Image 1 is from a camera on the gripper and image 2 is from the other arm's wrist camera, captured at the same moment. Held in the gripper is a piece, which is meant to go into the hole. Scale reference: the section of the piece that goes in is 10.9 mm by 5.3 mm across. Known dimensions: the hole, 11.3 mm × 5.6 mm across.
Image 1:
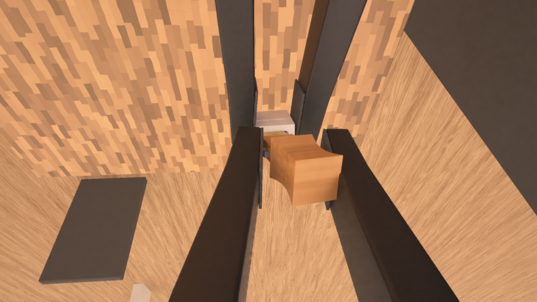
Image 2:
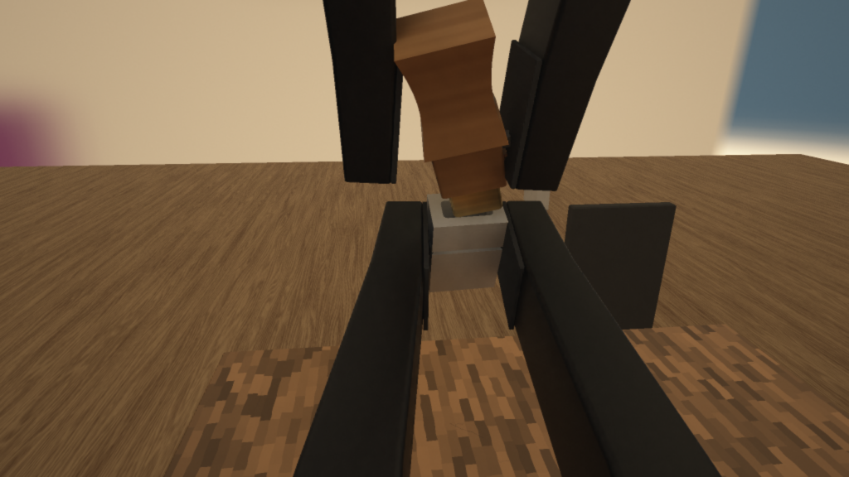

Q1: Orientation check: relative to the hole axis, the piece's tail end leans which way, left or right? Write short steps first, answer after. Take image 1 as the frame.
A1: Tip at (270, 137)
30 mm back along its center line: (302, 166)
If it were straight, that would be at (279, 169)
The difference has a component of 22.5 px right
At about 3.06 px/mm, that's 22.5 / 3.06 = 7.4 mm
Its tail end leans asin(7.4 / 30) = 14° that way, so its tip points left
So: Right
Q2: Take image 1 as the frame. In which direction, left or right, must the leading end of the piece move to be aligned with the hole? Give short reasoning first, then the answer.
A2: Tip at (270, 137), hole at (275, 137)
Gap along the axis ≈ 1.5 mm
Pushed straight in, it lands at (270, 135)
Its miss has a component of 4.2 px left
Scale that way ≈ 2.38 px/mm
Offset = 4.2 / 2.38 = 1.8 mm
So: Right
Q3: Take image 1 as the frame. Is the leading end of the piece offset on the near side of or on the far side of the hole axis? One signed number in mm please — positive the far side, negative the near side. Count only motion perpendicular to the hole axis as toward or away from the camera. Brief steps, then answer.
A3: Image 1: tip at (270, 137), hole at (275, 137)
Image 2: tip at (477, 205), hole at (466, 207)
Let g be the gap along the axis, d the offset away from image 1's camera, and s the offset to the right in image 1
s ≈ -1.7 mm
In image 1 it looks -0.8 mm out along the axis: 0.36 g + 0.93 d + 0.02 s = -0.8
In image 2 it looks 0.8 mm out along the axis: 0.74 g + 0.59 d - 0.33 s = 0.8
Solving: g = 1.4 mm, d = -1.4 mm
So: -1.4
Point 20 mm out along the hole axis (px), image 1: (281, 157)
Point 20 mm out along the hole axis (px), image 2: (476, 132)
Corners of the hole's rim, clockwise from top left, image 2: (439, 201), (488, 198), (493, 214), (443, 218)
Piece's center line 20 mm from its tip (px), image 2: (462, 132)
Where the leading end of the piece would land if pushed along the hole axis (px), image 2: (476, 210)
